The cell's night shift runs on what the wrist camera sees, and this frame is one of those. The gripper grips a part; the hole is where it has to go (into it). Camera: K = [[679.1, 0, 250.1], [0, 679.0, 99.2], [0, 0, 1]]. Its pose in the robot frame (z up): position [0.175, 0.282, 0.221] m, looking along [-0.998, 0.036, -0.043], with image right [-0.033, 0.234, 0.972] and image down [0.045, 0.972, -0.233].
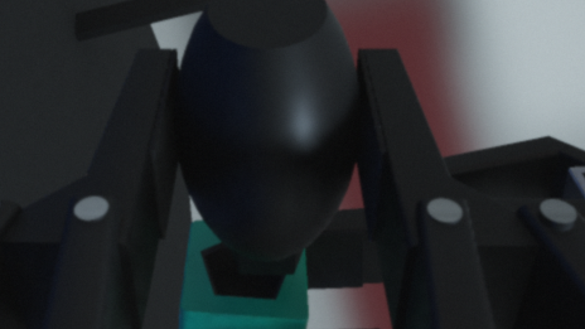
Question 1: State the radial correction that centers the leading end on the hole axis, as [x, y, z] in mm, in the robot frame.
[-0.3, -1.6, -3.9]

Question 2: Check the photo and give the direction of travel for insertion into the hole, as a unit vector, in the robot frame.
[-0.50, 0.81, -0.30]

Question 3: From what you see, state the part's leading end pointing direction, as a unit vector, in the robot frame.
[-0.53, 0.83, -0.20]

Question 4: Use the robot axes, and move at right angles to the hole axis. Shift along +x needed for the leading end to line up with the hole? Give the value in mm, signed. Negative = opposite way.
-0.3

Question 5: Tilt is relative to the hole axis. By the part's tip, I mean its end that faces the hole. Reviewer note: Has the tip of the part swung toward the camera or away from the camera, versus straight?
The tip has swung 2° away from the camera.

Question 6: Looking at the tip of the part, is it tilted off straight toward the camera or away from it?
Away

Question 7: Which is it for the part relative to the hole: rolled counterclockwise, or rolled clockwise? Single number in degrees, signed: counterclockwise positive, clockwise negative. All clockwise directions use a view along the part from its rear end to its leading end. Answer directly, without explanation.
0

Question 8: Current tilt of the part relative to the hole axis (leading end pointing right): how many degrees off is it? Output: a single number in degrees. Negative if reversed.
5

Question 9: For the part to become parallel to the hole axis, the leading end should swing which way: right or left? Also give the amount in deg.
Left, 5 degrees

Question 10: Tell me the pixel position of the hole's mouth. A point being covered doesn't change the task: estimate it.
(246, 266)

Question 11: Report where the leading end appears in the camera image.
(266, 247)

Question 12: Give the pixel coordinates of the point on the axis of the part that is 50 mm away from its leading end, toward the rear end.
(267, 57)

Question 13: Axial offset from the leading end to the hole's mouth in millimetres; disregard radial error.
7.0 mm

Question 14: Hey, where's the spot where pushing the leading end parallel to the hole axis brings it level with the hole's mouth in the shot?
(263, 269)

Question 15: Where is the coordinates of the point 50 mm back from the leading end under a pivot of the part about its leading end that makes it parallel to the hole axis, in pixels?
(293, 54)
